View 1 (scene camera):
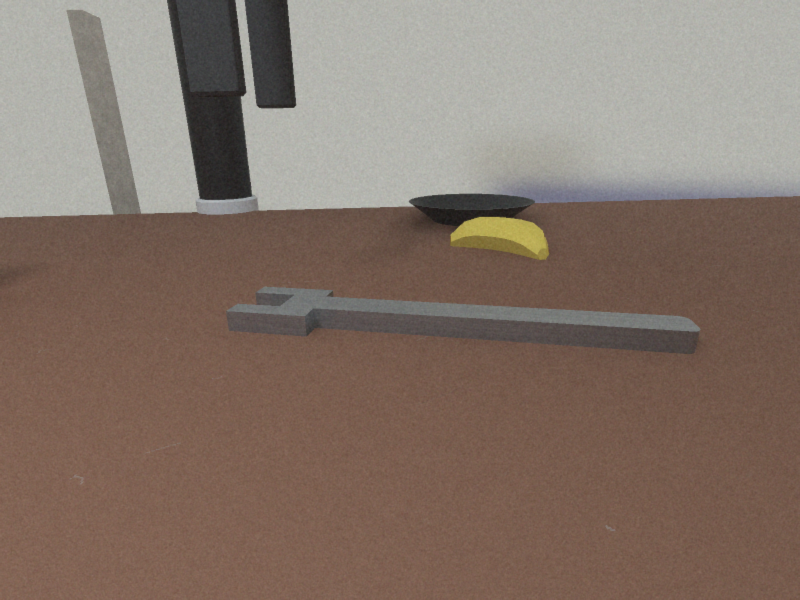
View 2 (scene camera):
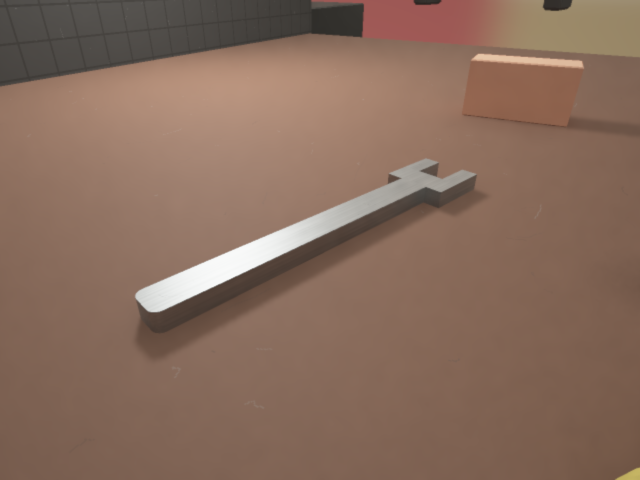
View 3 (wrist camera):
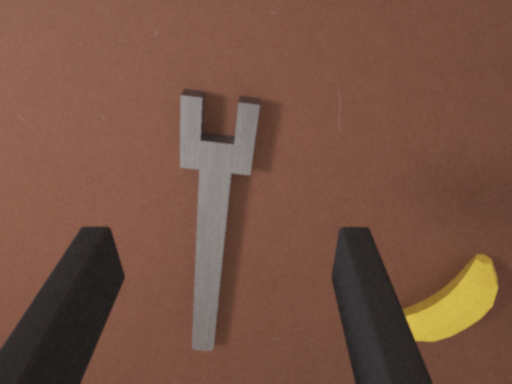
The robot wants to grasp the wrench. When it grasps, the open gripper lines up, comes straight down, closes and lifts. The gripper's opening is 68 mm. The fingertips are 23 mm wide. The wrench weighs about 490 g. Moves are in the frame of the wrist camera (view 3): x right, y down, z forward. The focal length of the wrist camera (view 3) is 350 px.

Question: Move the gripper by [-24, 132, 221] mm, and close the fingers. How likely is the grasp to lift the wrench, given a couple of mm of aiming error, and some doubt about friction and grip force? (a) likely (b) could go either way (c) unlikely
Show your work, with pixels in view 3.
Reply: Open fingertips: [185, 350] and [256, 350]
Their height above the table: 6 mm
Way in: clear.
The fingers overlap it by 5 mm from their tips.
They only catch its edge, so the first finger pushes it aside.
Answer: c

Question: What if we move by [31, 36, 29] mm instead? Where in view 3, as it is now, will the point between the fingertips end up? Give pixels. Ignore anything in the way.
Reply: [309, 329]

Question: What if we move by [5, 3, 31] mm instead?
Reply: [246, 245]

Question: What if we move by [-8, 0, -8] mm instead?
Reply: [196, 255]

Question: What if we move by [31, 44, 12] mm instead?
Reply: [318, 371]

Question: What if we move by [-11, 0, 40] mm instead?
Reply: [210, 235]

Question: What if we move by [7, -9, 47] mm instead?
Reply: [252, 213]

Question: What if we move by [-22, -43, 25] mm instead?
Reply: [174, 130]
